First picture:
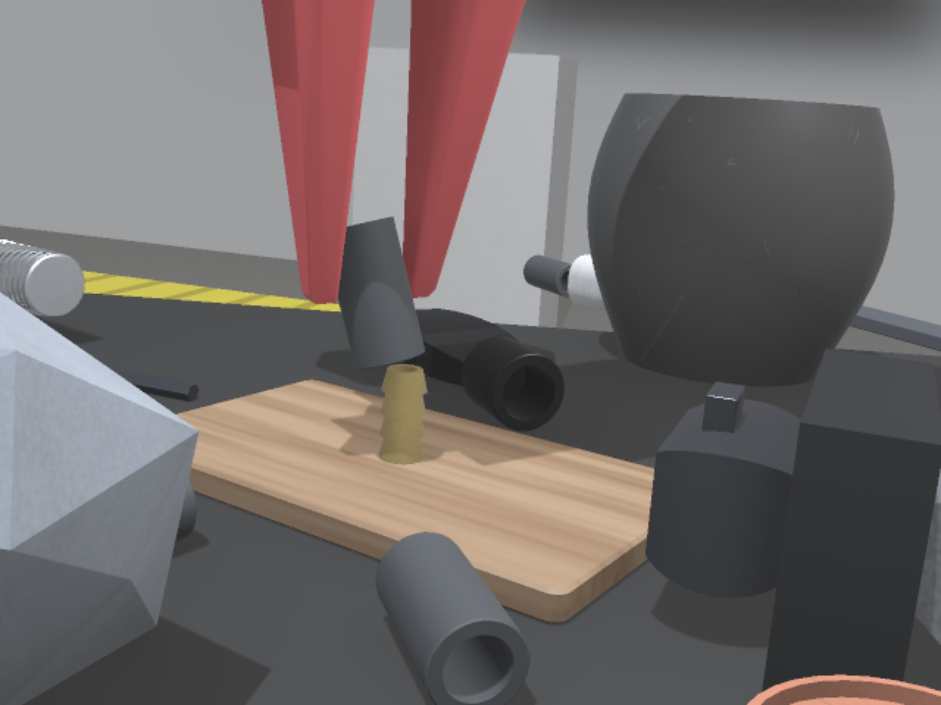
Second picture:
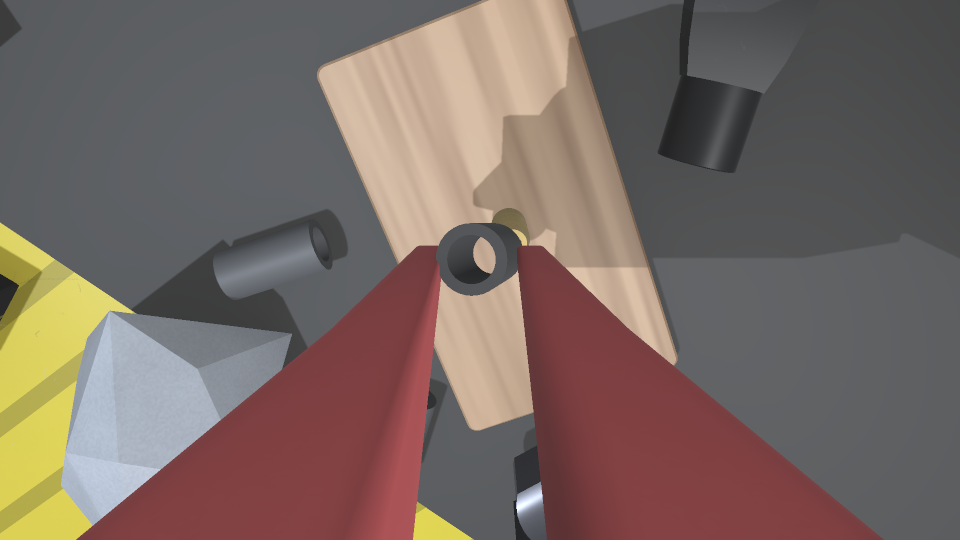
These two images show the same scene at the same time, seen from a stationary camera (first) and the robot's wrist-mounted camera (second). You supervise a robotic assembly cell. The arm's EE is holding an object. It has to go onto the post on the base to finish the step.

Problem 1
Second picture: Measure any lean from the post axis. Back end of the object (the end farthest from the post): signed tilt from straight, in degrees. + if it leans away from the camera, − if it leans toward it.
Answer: -15°
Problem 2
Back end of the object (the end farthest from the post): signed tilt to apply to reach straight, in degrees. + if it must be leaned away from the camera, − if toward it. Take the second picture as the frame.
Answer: 15°
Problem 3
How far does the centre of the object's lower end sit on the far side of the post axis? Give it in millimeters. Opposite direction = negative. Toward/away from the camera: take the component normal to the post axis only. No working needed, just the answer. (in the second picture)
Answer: 1.0
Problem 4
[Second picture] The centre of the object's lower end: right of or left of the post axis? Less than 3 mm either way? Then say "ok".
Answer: Left
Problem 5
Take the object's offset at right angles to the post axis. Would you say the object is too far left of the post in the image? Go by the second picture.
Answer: Yes
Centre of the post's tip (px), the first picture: (405, 368)
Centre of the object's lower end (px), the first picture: (390, 360)
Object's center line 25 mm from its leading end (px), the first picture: (361, 238)
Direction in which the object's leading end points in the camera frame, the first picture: [0.22, 0.97, 0.14]
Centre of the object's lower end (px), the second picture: (493, 253)
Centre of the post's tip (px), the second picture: (512, 244)
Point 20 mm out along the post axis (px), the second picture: (516, 269)
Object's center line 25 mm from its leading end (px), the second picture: (473, 258)
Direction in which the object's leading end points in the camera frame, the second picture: [0.18, -0.07, 0.98]
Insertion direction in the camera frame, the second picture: [0.00, -0.31, 0.95]
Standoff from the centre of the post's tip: 2.6 mm
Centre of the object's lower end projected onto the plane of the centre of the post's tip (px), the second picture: (493, 250)
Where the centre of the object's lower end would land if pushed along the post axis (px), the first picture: (389, 372)
